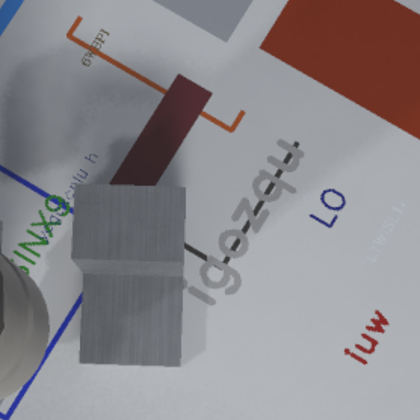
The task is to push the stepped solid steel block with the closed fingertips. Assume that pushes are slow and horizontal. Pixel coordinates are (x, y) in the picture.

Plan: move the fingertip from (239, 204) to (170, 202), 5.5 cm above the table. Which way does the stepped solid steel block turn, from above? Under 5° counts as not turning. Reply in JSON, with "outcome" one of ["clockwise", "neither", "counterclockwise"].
{"outcome": "counterclockwise"}
